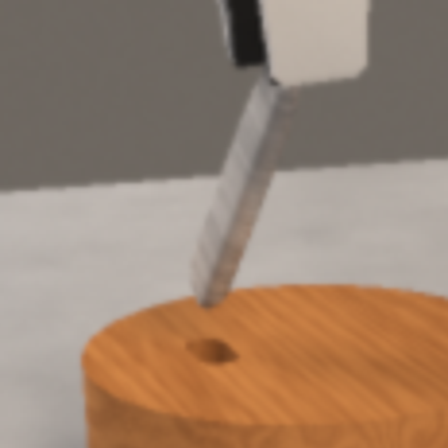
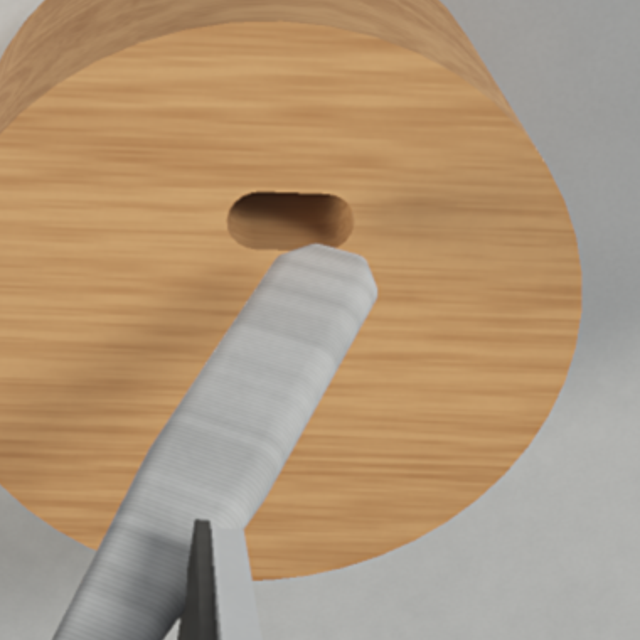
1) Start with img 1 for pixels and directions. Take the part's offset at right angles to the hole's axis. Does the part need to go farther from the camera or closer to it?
Closer to the camera, by 4 mm.

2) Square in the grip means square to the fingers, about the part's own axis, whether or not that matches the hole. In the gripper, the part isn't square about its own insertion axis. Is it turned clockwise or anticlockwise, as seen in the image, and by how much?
anticlockwise, 9°

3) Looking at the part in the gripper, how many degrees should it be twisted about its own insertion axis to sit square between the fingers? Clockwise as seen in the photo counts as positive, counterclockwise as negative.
9°

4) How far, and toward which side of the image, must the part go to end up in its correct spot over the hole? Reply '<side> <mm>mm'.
right 1mm

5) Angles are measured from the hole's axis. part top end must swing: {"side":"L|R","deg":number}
{"side":"L","deg":18}

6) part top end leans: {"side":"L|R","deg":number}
{"side":"R","deg":18}

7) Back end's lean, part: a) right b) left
a

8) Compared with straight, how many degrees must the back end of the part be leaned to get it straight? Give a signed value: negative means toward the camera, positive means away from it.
+22°

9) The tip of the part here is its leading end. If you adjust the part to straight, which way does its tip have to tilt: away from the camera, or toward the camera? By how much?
Toward the camera, 22 degrees

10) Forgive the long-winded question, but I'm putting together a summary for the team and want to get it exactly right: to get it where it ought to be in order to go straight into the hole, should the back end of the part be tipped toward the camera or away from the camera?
Away

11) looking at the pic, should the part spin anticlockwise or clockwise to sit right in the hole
clockwise
